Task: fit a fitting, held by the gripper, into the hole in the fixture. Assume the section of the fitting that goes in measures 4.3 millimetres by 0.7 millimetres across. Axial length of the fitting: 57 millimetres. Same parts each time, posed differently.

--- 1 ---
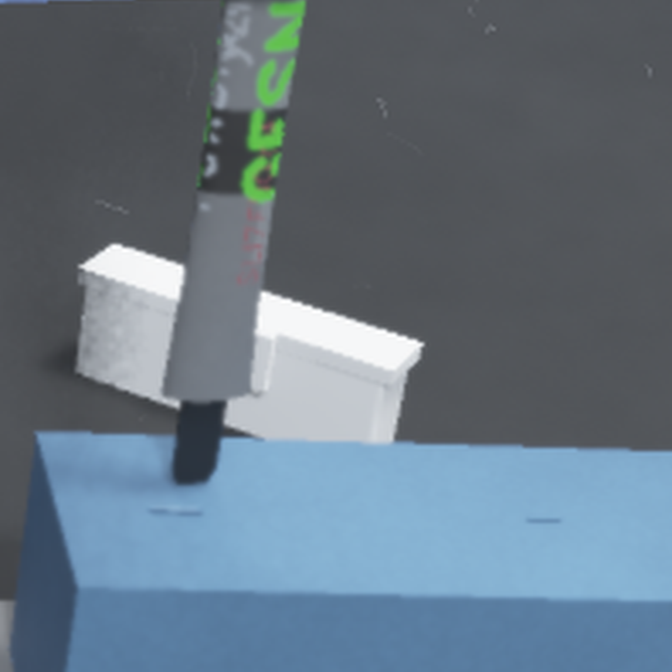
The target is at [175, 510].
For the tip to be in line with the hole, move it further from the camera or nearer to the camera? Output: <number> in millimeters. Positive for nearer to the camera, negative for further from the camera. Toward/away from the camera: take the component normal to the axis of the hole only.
+4
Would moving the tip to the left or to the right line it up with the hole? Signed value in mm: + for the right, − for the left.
-1

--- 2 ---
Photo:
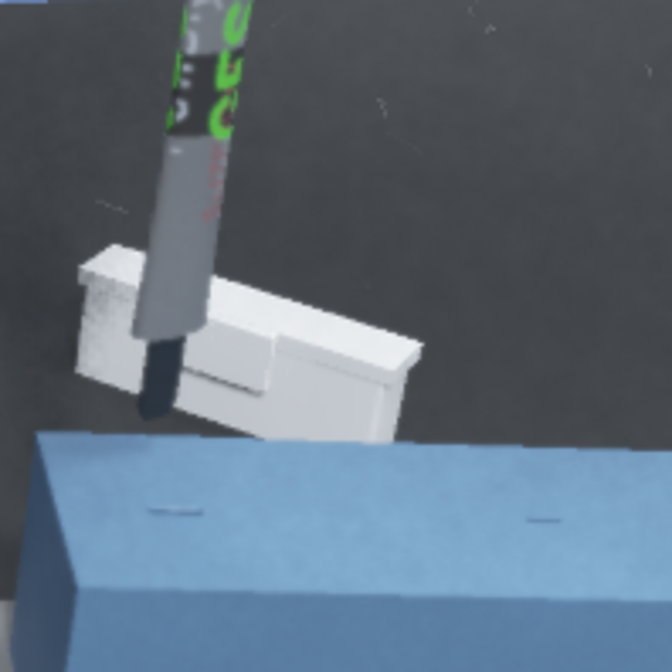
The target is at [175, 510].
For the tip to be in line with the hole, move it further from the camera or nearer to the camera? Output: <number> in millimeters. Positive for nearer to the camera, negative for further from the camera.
+10
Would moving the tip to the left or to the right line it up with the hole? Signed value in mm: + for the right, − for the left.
+3

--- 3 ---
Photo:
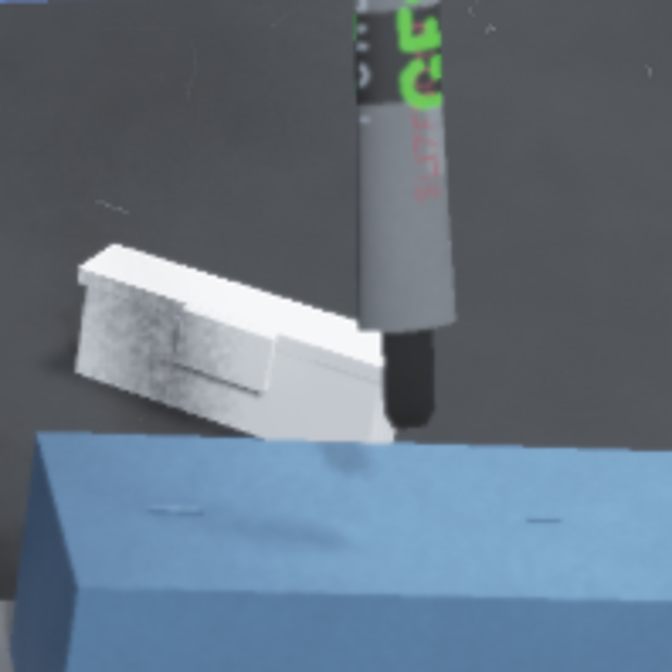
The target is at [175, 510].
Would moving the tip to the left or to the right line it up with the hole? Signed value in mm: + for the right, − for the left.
-18

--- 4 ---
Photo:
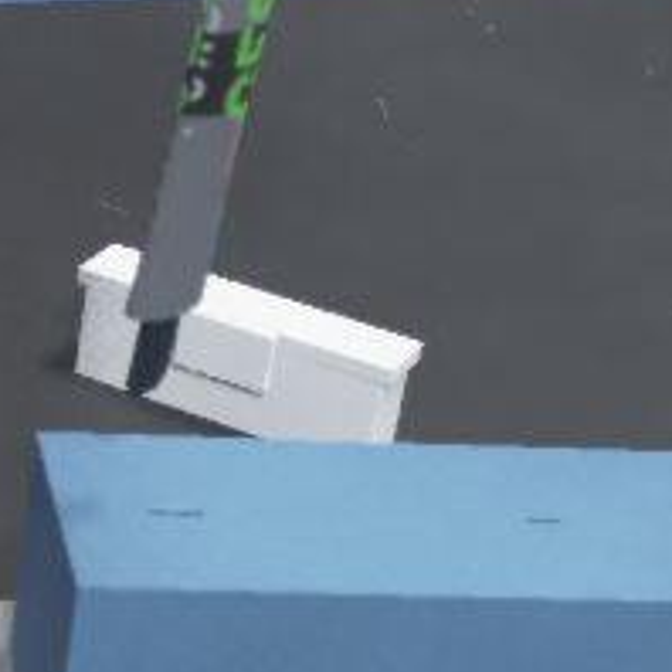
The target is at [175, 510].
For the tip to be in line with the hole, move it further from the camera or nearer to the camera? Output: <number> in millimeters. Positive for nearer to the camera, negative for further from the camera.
-1
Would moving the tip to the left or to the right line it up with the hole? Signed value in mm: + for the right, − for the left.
+4

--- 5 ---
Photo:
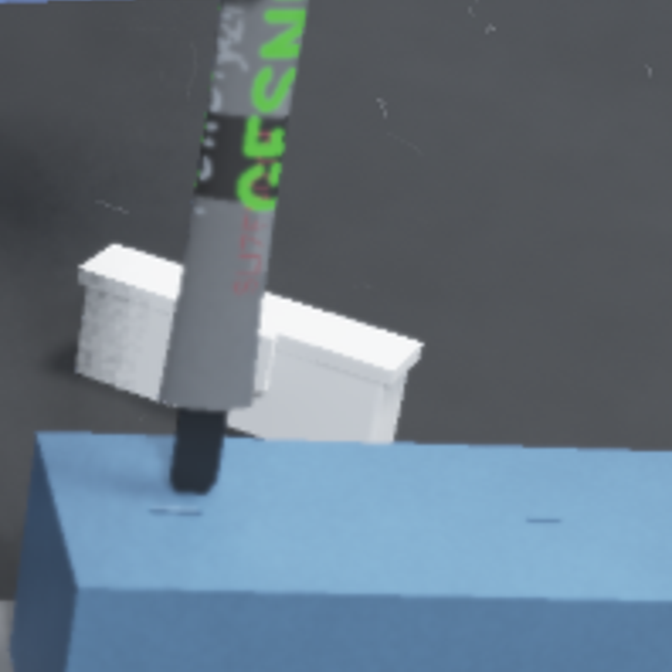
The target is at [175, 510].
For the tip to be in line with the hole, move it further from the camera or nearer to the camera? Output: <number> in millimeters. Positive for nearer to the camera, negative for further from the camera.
+3
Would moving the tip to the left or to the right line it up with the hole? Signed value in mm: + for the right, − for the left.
-1

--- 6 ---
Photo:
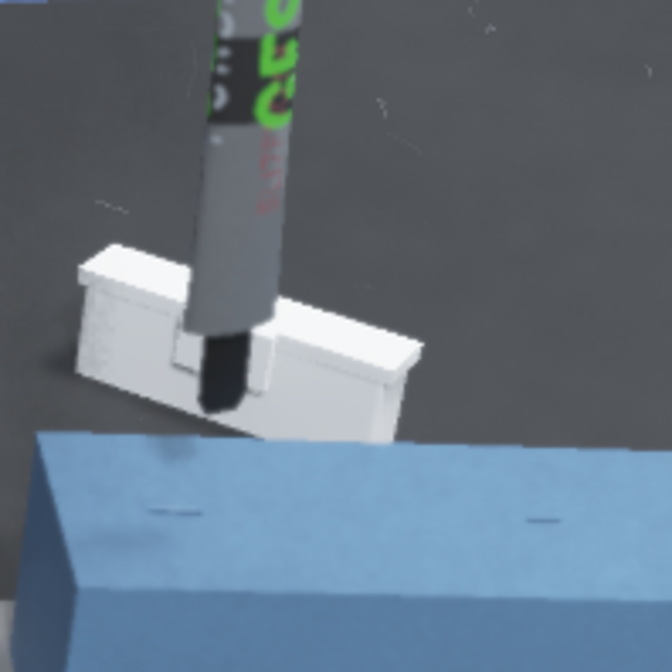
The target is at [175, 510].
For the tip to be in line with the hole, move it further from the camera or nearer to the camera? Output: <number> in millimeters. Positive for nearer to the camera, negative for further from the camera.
-3
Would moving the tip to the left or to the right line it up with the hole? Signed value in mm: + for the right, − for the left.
-2

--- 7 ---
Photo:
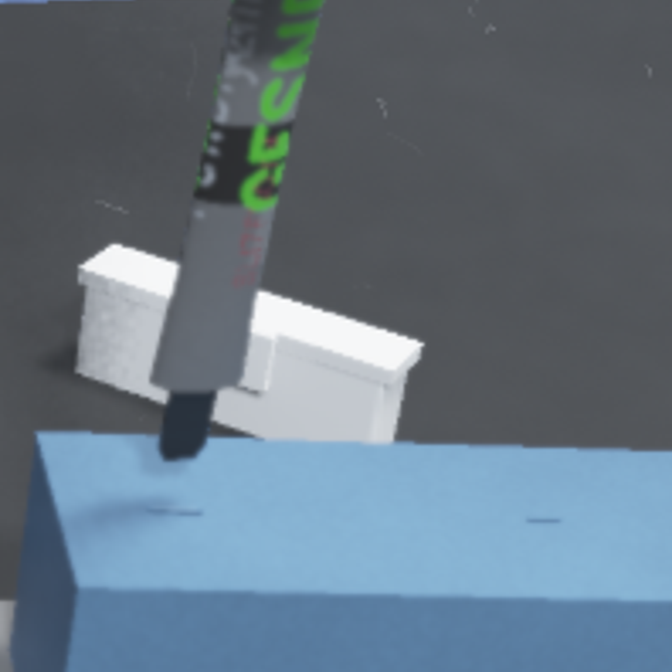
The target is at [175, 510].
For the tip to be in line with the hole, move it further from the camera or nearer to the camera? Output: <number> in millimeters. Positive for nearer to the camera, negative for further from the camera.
+2
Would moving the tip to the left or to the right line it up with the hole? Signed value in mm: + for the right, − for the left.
0
